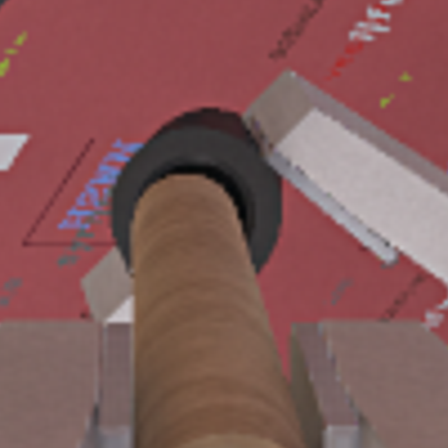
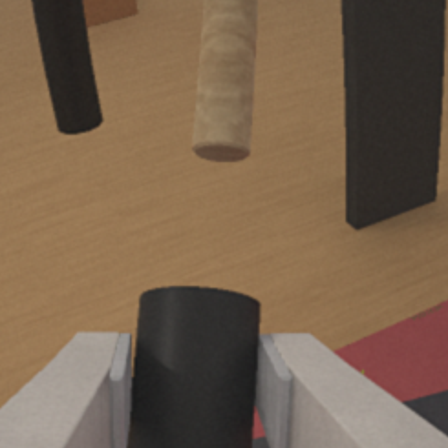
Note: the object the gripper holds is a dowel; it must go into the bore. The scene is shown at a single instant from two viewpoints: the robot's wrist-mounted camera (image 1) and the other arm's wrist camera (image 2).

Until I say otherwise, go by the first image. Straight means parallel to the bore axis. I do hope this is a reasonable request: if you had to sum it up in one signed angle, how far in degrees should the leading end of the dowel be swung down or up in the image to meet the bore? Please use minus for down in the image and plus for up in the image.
-4.1°
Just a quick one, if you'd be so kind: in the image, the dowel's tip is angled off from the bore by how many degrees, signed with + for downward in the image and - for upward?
-4.1°
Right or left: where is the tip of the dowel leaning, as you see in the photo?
left
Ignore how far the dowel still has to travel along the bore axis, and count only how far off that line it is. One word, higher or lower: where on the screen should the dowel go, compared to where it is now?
lower
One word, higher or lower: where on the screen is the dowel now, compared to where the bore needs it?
higher
